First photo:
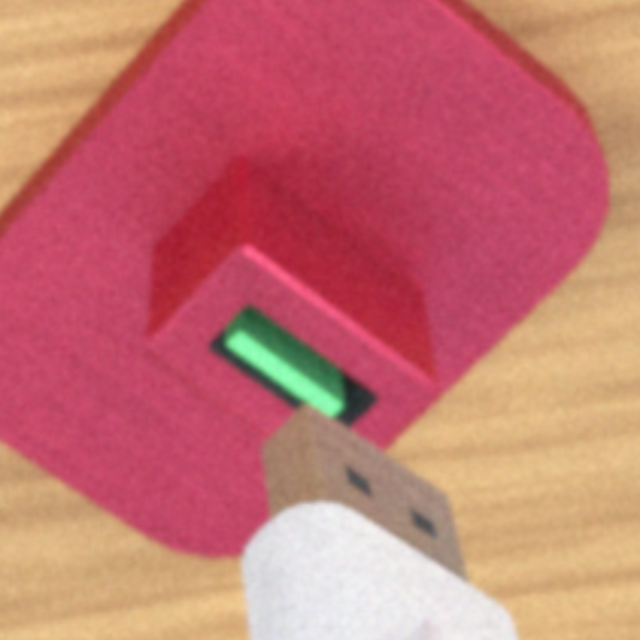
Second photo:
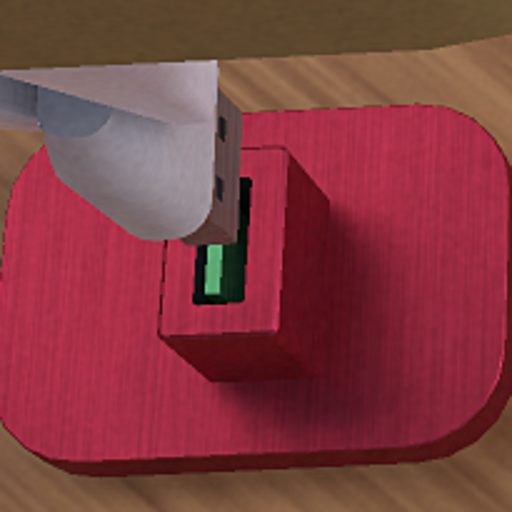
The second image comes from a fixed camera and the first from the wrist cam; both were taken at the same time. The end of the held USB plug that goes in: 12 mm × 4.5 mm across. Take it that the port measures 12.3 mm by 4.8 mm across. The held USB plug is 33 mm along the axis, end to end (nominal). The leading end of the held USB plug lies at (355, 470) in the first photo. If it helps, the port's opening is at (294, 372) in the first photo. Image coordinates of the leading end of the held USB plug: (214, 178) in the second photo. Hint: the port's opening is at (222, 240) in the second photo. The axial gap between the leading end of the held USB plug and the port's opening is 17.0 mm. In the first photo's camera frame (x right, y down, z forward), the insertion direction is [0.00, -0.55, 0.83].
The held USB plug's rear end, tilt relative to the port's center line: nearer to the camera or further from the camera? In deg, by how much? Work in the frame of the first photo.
Further, 2°
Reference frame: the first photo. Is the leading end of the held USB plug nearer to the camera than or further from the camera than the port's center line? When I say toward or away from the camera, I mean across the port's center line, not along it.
Nearer
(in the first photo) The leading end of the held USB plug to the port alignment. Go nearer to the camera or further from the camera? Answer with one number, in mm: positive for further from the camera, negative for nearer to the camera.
+3.1
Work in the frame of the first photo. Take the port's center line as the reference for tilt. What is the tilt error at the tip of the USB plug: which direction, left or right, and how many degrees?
Left, 3°
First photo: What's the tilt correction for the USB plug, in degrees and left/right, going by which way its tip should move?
3° right
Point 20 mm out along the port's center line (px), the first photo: (302, 543)
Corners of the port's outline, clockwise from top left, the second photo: (201, 179), (252, 176), (244, 303), (192, 305)
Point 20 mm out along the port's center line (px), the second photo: (148, 165)
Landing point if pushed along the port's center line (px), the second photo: (273, 241)
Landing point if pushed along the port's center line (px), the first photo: (342, 330)
